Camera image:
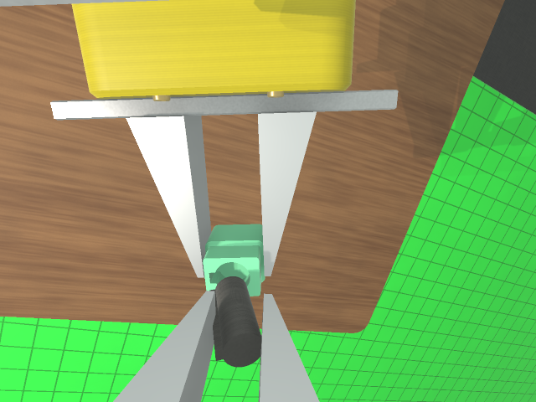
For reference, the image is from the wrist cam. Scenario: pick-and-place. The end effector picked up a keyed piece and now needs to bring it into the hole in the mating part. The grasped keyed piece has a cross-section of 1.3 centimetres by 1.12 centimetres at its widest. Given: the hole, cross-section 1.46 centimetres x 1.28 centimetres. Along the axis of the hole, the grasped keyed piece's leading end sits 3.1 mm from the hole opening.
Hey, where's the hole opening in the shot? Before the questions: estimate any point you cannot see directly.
[232, 277]
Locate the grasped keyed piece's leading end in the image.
[231, 290]
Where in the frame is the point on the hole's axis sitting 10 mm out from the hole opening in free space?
[228, 295]
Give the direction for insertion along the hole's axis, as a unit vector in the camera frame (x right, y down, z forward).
[0.01, -0.33, 0.95]
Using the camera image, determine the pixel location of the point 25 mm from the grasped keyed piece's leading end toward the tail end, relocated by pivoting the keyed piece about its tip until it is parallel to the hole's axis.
[218, 347]
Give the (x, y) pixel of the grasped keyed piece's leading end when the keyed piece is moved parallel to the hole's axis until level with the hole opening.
[232, 284]
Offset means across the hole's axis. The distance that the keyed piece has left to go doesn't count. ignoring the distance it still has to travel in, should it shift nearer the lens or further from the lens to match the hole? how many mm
nearer the lens, 3 mm
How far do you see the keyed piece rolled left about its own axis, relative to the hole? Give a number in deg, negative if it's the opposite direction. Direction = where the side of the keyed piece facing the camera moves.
0
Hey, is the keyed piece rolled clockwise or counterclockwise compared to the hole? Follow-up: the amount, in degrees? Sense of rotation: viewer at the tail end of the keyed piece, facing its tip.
0 deg
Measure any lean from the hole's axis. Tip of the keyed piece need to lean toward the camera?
Yes
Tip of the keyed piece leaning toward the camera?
No
